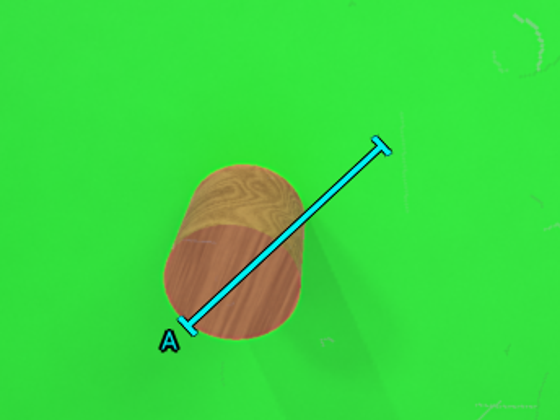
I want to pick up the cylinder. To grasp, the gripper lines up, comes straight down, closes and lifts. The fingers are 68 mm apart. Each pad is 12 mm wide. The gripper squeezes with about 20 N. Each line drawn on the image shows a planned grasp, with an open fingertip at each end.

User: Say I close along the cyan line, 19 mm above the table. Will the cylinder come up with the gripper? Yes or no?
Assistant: Yes
